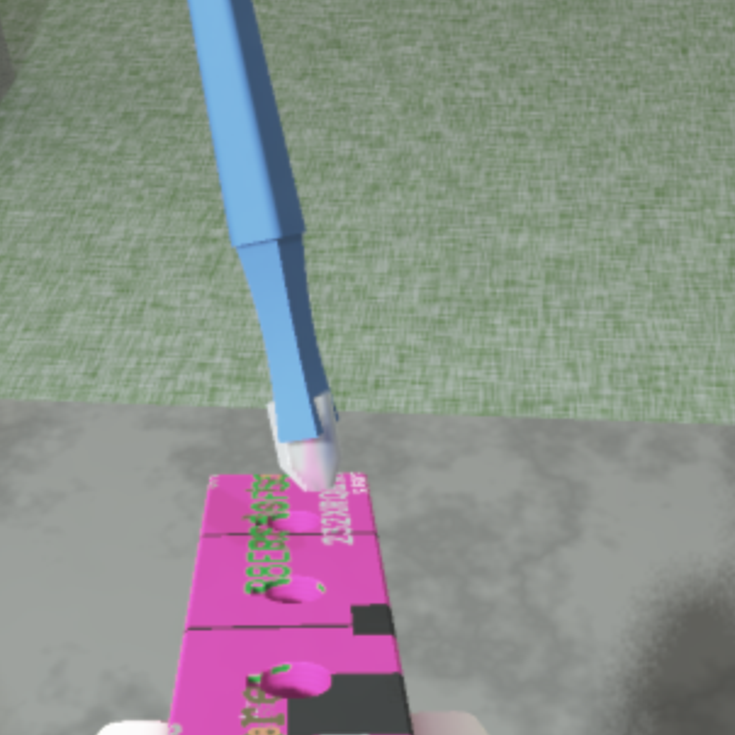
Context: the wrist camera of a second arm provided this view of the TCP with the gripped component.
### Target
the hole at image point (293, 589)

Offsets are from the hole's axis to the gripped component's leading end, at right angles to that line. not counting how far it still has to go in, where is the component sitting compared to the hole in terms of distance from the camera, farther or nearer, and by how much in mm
farther, 6.0 mm
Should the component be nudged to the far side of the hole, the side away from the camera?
No
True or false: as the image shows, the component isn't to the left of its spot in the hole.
True
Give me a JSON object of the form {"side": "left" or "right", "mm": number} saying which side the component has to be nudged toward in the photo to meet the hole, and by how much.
{"side": "left", "mm": 2.6}
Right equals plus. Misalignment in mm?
2.6 mm
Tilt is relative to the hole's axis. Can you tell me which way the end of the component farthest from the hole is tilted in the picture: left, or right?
Left
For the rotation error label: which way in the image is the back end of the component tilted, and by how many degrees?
Left, 11°
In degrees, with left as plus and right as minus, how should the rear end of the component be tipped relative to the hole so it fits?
-11°
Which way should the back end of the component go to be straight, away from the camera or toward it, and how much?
Toward the camera, 8 degrees.
